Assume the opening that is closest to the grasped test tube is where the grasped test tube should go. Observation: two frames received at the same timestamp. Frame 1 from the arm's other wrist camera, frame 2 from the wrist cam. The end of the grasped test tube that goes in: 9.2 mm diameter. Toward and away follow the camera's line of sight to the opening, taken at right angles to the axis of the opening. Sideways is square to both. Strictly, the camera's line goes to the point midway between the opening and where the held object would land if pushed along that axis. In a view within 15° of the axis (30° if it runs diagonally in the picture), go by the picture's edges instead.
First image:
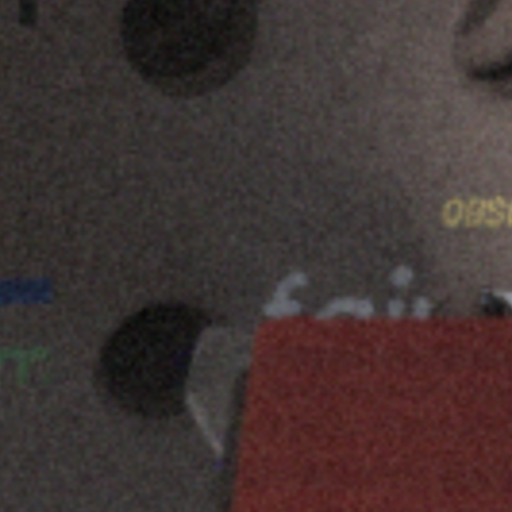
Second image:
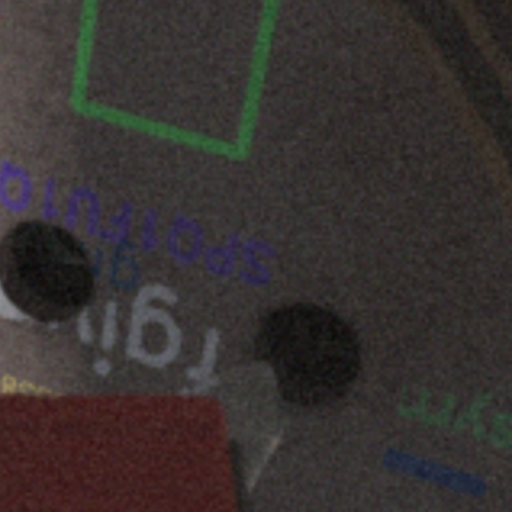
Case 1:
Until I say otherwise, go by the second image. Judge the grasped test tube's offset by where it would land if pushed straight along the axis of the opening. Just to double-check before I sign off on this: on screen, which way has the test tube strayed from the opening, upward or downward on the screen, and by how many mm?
Downward, 1.8 mm

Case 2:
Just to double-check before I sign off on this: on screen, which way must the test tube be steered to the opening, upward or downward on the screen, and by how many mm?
Upward, 1.8 mm

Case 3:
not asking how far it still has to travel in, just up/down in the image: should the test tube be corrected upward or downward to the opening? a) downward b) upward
b

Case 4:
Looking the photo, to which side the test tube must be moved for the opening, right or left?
Right

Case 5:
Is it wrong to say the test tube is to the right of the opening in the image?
Yes
